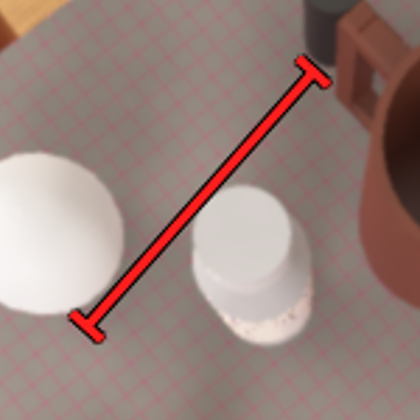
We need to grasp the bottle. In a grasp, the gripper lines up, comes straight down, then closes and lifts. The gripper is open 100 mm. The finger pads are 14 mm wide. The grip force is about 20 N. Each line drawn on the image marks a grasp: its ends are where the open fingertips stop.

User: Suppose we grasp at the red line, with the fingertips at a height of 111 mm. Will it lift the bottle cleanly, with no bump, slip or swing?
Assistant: No.
